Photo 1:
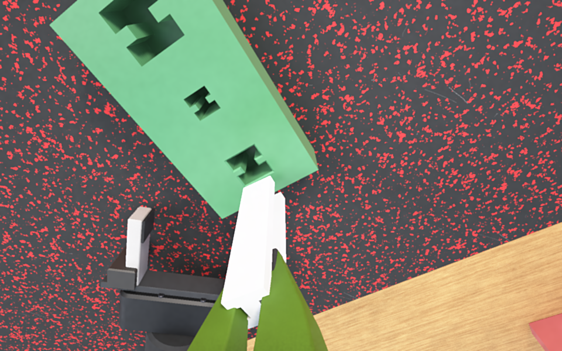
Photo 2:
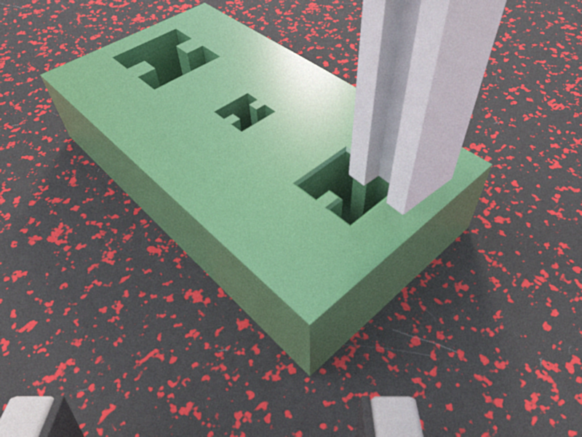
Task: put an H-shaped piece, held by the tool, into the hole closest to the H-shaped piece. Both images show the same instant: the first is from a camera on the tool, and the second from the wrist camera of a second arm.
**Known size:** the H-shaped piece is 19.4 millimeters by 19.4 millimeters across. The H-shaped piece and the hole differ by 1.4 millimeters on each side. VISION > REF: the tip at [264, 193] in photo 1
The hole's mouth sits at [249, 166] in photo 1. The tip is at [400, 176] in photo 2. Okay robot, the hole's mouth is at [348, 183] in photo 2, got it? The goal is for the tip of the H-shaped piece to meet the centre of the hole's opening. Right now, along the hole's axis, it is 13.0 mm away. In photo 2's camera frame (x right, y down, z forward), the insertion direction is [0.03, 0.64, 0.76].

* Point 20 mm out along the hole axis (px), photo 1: [246, 182]
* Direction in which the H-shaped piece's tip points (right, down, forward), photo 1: [0.00, -0.50, 0.86]
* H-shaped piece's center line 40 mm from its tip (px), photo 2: [426, 40]
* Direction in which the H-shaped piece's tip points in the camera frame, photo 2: [0.03, 0.64, 0.76]
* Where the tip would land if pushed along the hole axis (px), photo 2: [394, 208]
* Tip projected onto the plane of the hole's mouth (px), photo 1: [265, 182]
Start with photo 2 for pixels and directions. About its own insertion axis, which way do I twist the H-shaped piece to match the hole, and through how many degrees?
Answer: Counterclockwise, through 3 degrees.
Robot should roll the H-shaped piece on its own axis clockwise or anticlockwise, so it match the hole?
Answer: anticlockwise
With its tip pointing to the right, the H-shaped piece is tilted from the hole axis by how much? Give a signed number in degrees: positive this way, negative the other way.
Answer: 0
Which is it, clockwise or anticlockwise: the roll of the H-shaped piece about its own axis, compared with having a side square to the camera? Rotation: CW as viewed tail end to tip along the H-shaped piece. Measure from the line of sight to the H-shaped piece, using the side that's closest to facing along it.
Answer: Clockwise
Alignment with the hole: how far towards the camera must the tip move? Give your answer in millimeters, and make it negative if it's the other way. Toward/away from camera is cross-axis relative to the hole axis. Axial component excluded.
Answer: -7.5
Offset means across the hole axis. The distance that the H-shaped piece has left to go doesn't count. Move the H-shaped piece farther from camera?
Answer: Yes
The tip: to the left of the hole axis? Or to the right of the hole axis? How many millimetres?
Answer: Right, 14.2 mm
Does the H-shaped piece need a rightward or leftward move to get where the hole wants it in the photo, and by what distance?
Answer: Leftward, 14.2 mm
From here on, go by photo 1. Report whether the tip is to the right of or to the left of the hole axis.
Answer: Right
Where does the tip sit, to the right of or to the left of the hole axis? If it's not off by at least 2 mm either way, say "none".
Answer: Right
